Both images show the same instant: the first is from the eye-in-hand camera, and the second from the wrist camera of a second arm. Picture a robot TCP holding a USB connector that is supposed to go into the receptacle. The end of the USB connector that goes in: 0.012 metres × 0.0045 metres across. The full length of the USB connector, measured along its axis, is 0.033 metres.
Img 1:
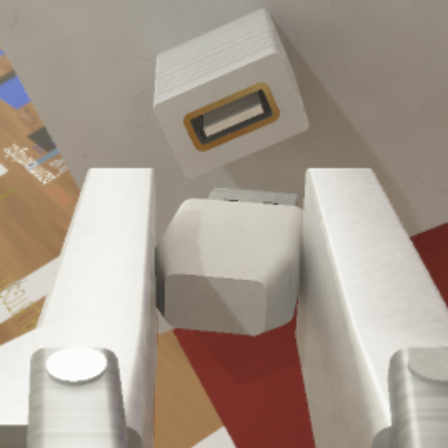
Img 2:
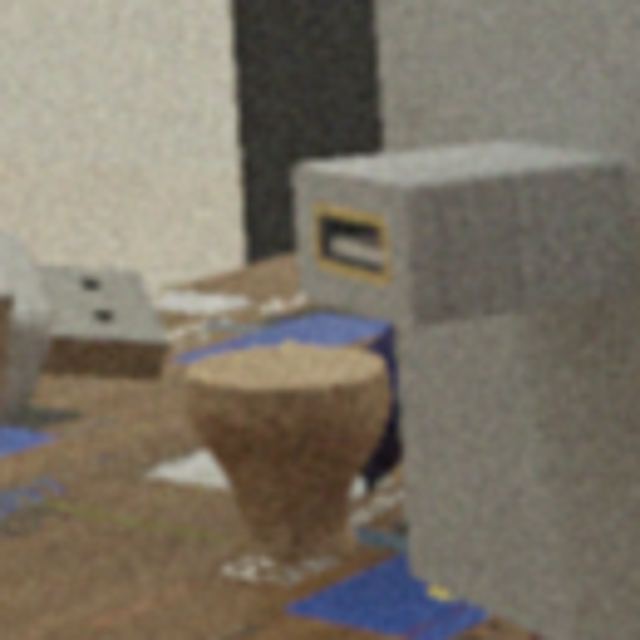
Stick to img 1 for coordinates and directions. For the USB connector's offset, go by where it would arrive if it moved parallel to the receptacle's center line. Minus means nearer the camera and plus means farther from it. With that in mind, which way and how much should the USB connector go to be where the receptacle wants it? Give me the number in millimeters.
-5 mm
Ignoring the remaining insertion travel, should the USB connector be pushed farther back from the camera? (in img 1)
No.
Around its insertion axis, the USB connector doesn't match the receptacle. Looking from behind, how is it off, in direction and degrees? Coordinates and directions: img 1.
Clockwise by 25°
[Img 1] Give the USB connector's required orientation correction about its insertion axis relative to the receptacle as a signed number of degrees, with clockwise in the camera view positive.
-25°
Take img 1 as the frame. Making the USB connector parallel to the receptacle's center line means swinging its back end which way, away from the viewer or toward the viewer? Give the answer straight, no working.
Away
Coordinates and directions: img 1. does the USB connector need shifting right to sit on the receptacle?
no
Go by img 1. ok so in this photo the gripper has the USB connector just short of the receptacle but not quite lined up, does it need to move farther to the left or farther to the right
farther to the left
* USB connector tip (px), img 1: (255, 205)
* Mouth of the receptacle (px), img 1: (231, 117)
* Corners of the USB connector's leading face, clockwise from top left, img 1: (212, 186), (299, 193), (298, 224), (212, 217)
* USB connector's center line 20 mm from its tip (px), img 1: (233, 259)
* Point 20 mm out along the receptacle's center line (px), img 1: (237, 168)
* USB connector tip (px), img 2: (150, 325)
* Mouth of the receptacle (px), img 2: (350, 243)
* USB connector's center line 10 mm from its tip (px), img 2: (48, 318)
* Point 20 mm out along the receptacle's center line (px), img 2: (168, 266)
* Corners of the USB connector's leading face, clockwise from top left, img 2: (140, 269), (171, 341), (160, 383), (130, 309)
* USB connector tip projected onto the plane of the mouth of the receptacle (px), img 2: (355, 296)
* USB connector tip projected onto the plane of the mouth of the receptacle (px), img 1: (246, 144)
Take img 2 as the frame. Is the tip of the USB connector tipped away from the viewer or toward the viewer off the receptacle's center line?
Toward
